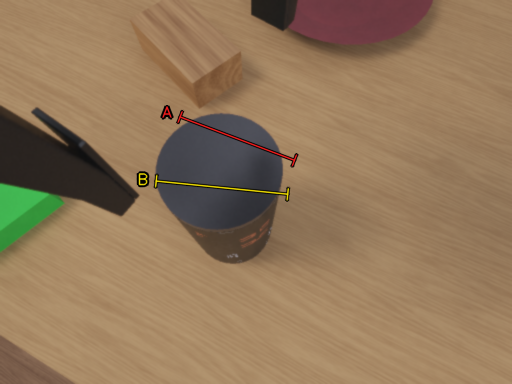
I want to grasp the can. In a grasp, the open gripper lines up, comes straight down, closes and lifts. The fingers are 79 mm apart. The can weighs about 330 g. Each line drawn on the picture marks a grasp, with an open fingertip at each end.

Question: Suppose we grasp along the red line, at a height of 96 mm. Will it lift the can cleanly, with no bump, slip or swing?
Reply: No.
